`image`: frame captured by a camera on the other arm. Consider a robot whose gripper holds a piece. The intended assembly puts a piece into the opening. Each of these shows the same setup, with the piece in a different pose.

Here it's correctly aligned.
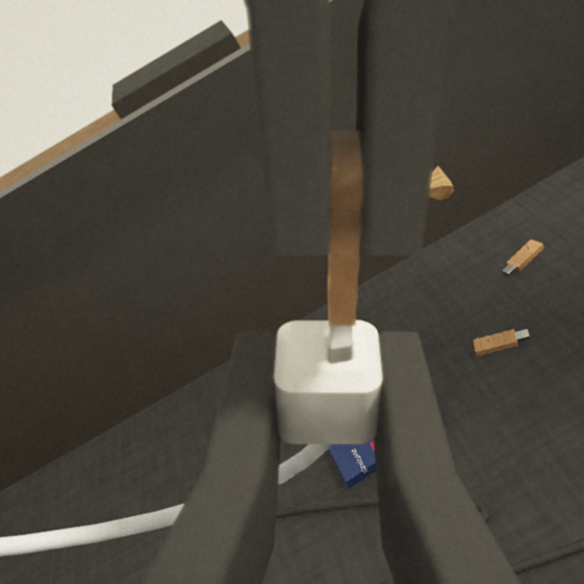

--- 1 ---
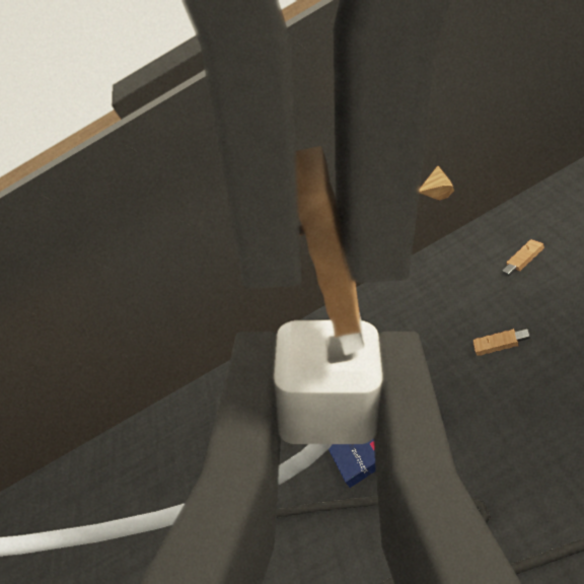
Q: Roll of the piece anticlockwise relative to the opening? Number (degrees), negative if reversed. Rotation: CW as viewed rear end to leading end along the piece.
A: +3

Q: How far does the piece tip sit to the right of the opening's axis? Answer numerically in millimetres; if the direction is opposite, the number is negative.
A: +2.1

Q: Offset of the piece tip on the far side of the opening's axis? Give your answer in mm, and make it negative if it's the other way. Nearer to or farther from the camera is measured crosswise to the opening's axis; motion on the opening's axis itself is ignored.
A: +0.2

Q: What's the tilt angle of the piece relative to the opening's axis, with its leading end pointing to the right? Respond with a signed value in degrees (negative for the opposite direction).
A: +11
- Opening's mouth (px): (340,348)
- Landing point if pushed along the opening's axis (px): (352,348)

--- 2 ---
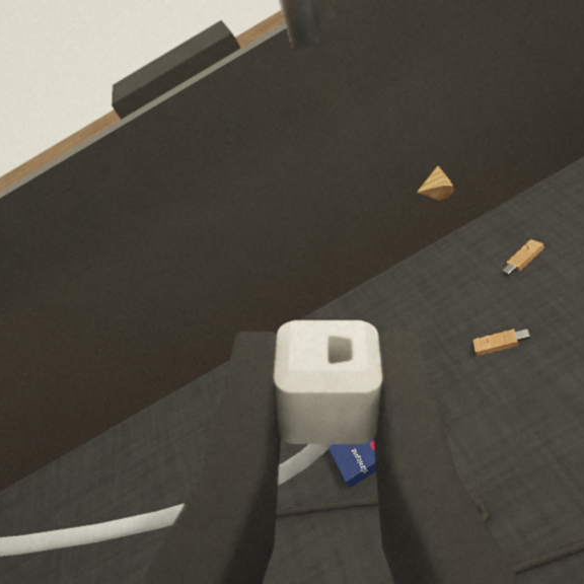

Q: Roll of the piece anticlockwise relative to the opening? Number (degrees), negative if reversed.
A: -24

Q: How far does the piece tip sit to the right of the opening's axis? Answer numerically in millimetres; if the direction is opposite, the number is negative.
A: -3.4

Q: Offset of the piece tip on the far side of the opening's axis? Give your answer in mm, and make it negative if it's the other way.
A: -1.3

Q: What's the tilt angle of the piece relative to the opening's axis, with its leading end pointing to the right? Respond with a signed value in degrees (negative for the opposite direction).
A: +15
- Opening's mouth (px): (340,348)
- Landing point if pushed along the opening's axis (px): (318,353)

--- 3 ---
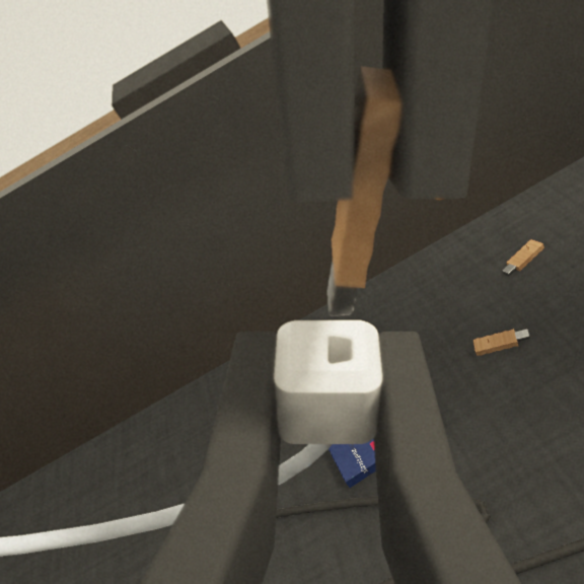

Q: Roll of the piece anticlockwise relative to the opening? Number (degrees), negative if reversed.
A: +1

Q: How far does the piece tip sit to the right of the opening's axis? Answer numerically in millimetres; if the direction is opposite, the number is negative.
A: -0.2

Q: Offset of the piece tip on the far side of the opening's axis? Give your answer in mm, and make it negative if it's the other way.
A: -2.5

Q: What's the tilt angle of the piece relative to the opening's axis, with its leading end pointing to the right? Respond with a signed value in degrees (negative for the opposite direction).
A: -7
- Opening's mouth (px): (340,348)
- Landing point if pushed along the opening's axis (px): (338,359)

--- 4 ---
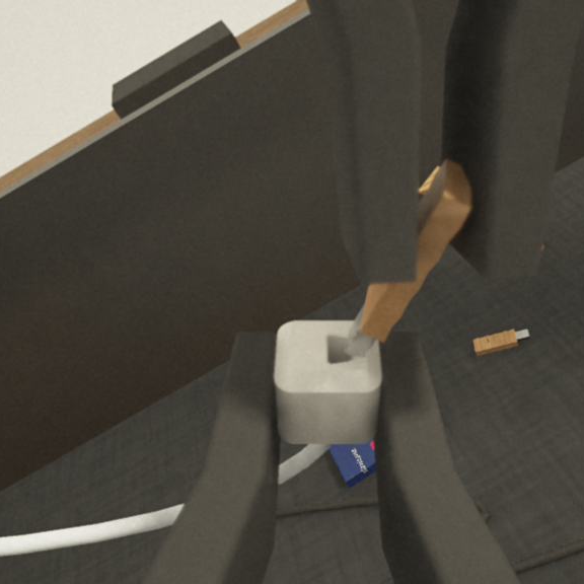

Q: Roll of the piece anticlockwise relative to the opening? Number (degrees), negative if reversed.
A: -11

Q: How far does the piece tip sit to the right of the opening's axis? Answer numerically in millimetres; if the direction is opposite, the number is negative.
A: +2.6

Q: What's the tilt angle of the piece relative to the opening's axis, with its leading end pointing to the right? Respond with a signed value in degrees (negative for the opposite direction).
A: -21
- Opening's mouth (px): (340,348)
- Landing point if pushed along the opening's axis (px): (356,348)

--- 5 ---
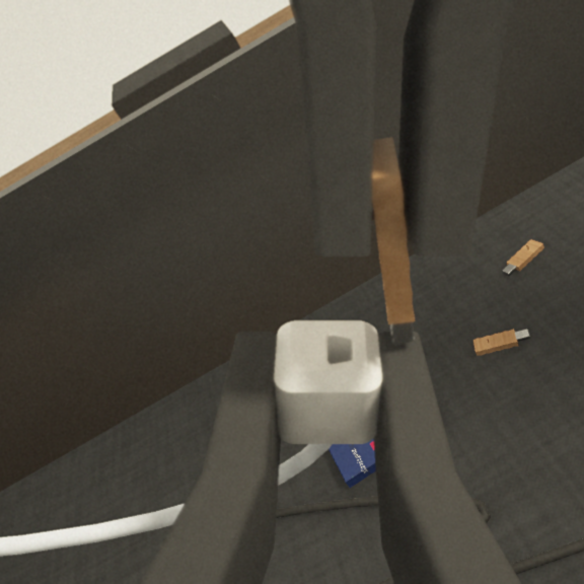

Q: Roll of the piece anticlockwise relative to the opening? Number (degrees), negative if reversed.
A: 0

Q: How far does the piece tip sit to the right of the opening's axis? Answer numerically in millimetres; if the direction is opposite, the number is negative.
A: +9.9

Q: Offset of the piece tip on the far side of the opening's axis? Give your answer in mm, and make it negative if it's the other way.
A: +4.3

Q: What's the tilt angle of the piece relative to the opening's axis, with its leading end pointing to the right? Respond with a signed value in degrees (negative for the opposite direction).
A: +9
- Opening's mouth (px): (340,348)
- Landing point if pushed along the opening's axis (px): (401,334)

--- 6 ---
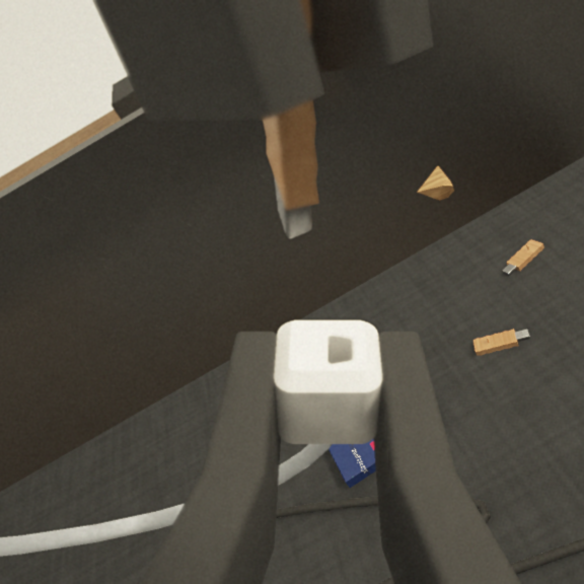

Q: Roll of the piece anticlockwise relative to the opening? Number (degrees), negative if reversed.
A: +15

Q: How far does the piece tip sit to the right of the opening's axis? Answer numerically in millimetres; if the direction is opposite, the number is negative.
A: -6.4

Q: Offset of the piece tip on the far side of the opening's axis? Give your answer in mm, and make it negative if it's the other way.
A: -2.0

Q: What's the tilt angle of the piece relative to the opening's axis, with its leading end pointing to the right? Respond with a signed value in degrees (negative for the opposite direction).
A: +2
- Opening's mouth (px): (340,348)
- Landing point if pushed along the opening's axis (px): (300,357)

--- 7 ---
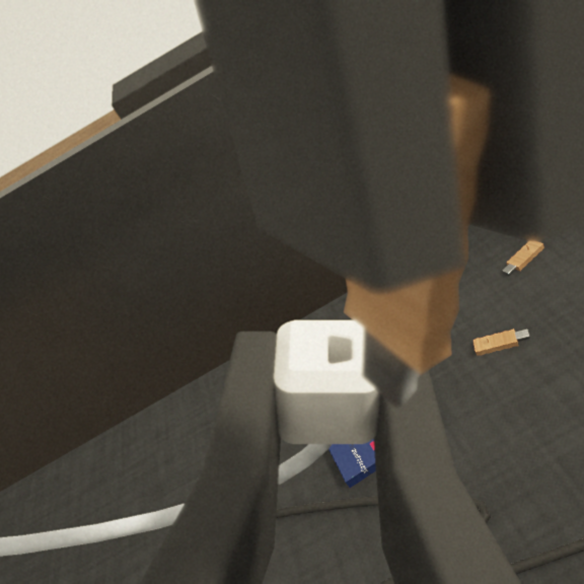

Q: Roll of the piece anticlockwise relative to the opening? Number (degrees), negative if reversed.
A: +38

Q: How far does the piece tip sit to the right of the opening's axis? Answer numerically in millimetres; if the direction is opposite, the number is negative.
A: +6.7

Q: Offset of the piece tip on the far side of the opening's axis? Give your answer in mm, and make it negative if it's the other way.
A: -26.3

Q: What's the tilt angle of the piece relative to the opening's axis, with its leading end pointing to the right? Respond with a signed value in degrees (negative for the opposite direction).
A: +1
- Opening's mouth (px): (340,348)
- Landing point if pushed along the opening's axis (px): (377,498)
